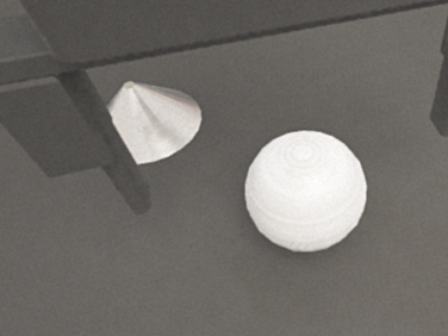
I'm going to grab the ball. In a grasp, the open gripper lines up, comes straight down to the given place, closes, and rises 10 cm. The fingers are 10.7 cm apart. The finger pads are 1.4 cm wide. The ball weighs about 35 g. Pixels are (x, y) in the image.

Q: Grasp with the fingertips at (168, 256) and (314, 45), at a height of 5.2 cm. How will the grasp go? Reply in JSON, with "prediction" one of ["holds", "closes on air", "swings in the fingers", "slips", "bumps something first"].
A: {"prediction": "closes on air"}
